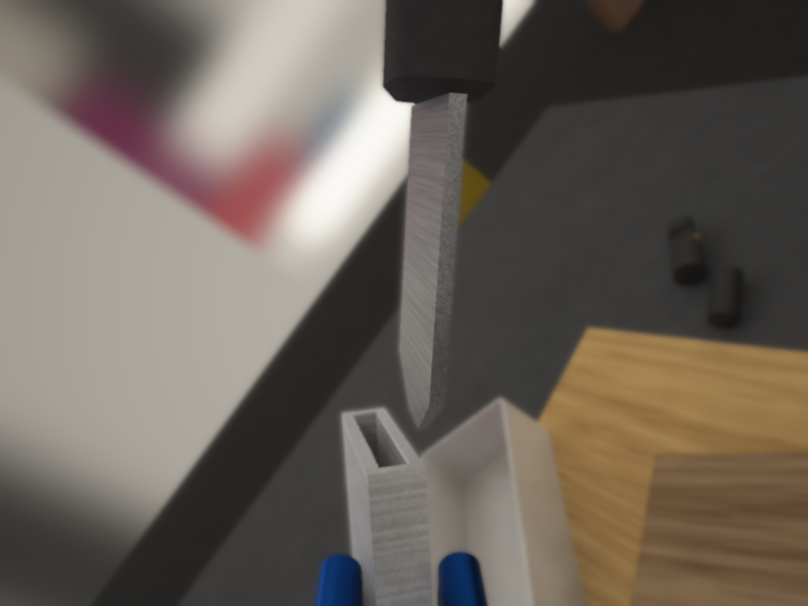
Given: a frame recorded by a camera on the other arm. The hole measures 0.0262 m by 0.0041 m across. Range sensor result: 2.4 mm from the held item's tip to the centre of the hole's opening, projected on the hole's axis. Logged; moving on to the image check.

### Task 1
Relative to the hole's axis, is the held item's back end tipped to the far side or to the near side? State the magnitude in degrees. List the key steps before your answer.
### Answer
If it were straight, the held item would be seen about 72° from end-on
It's seen about 64° from end-on
Its back end leans 72 - 64 = 8° to the near side, so its tip points to the far side
Answer: Near side, 8°

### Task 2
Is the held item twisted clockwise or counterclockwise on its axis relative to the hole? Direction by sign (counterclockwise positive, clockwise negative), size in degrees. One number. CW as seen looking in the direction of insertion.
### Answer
-2

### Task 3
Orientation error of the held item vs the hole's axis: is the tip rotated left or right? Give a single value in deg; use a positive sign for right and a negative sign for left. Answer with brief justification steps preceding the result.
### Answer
Tip at (416, 419)
50 mm back along its center line: (435, 103)
If it were straight, that would be at (398, 109)
The difference has a component of 34.1 px right
At about 6.63 px/mm, that's 34.1 / 6.63 = 5.1 mm
Its back end leans asin(5.1 / 50) = 6° that way, so its tip points left
Answer: -6
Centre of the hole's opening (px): (377, 435)
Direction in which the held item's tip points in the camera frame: [-0.05, 0.97, 0.25]
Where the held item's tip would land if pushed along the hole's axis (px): (417, 433)
